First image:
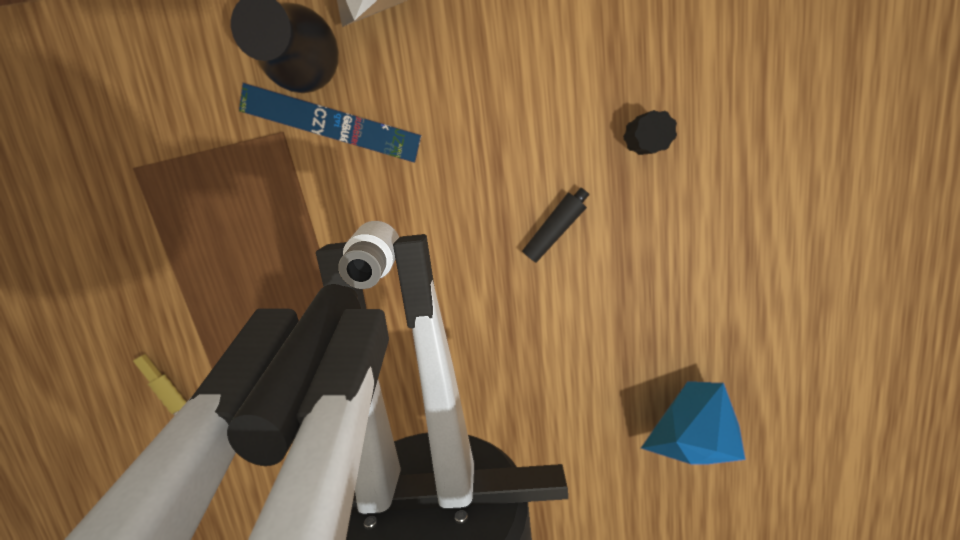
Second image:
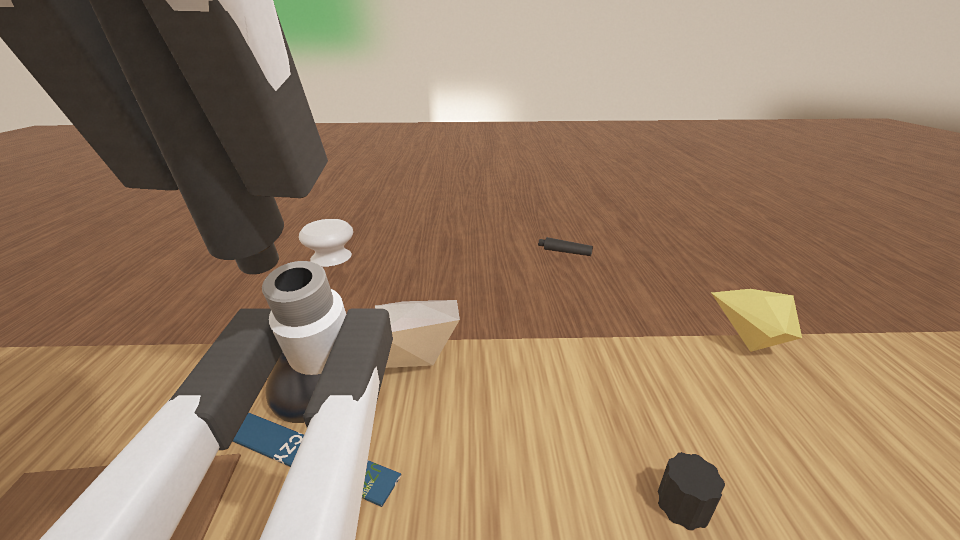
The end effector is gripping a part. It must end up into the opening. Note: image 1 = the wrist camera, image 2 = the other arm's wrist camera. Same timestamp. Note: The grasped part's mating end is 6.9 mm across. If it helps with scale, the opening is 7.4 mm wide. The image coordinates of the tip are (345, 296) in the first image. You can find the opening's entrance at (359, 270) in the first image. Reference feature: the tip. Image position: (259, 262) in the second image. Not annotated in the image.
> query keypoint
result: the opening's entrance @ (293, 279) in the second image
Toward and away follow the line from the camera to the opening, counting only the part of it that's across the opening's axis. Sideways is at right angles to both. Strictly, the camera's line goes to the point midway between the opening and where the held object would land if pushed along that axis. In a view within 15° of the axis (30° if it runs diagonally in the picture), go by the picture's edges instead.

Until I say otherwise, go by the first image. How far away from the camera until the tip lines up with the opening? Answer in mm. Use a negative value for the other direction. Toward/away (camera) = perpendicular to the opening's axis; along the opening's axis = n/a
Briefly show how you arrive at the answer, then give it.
The first image: tip at (345, 296), opening at (359, 270)
The second image: tip at (259, 262), opening at (293, 279)
Let g be the gap along the axis, d the offset away from the first image's camera, and s the offset to the right in the first image
s ≈ 0.8 mm
In the first image it looks 8.0 mm out along the axis: 0.5 g + 0.87 d - 0.01 s = 8.0
In the second image it looks 4.9 mm out along the axis: 0.79 g - 0.18 d - 0.59 s = 4.9
Solving: g = 7.9 mm, d = 4.7 mm
So: -4.7

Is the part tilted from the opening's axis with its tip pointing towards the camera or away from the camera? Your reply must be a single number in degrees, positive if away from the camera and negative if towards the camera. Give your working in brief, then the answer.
If it were straight, the part would be seen about 34° from end-on
It's seen about 33° from end-on
Its back end leans 34 - 33 = 1° towards the camera, so its tip points away from the camera
So: +1
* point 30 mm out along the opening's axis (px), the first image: (322, 327)
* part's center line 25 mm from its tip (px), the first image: (313, 350)
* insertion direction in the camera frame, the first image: [0.01, -0.42, 0.91]
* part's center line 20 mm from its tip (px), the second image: (216, 162)
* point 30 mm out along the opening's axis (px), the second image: (236, 138)
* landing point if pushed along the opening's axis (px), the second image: (273, 293)
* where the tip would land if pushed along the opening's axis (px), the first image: (354, 283)

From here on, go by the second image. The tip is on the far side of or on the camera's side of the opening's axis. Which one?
camera's side
